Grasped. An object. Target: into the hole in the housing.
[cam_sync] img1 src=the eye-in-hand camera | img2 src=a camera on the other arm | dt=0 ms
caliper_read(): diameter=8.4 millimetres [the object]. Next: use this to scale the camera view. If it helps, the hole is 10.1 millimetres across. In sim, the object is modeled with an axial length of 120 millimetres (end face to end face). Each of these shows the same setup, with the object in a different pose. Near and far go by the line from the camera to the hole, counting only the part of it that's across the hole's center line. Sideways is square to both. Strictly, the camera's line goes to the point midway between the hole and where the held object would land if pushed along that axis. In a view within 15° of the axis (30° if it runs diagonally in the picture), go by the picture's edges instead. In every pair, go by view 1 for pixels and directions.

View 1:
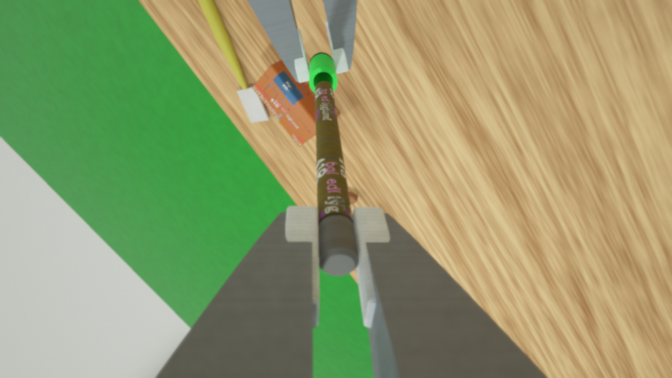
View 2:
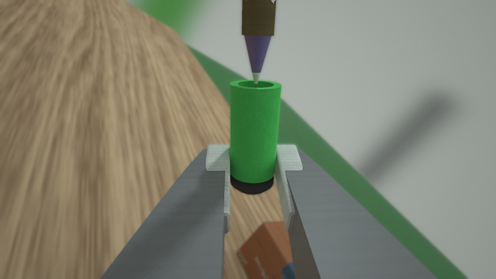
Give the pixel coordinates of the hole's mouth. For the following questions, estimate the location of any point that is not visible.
[323, 82]

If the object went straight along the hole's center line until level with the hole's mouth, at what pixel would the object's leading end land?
[323, 82]

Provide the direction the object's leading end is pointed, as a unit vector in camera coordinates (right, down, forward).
[-0.06, -0.57, 0.82]

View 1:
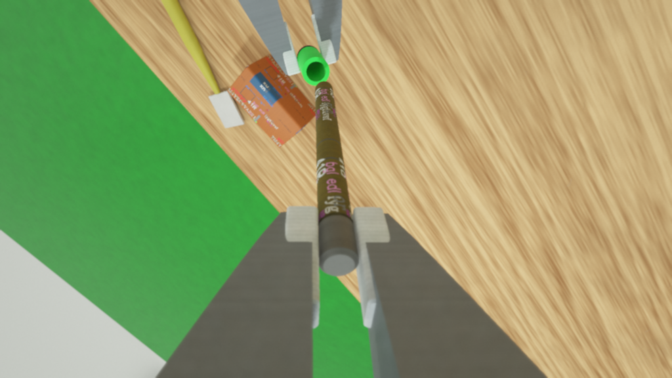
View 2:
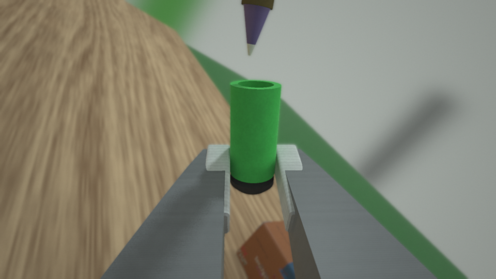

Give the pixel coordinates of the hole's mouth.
[316, 71]

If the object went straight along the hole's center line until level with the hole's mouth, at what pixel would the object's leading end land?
[321, 78]

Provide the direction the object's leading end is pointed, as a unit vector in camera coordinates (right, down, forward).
[-0.06, -0.57, 0.82]

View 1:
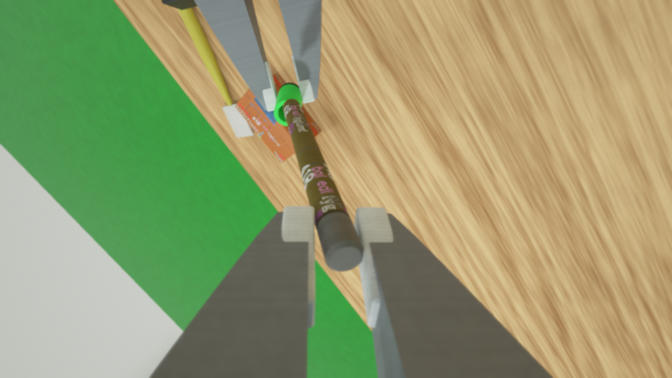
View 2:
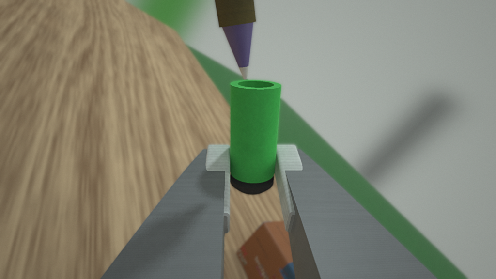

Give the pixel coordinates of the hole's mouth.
[287, 113]

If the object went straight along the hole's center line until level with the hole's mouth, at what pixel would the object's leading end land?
[289, 99]

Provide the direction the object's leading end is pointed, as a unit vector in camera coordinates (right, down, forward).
[-0.21, -0.49, 0.84]

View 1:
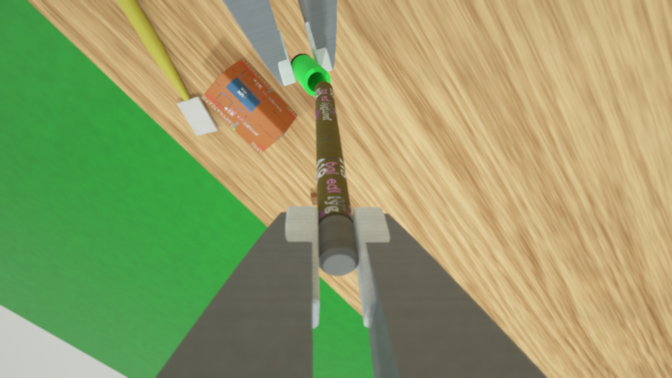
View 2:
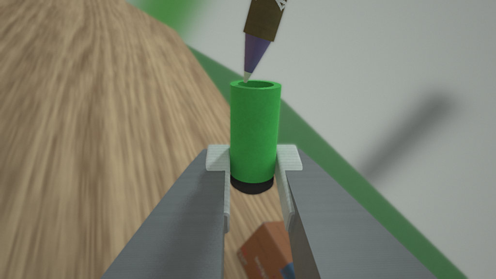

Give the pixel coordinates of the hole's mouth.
[317, 82]

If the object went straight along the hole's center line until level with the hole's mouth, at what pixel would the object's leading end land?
[323, 81]

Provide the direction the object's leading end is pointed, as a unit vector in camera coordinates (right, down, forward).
[-0.06, -0.57, 0.82]
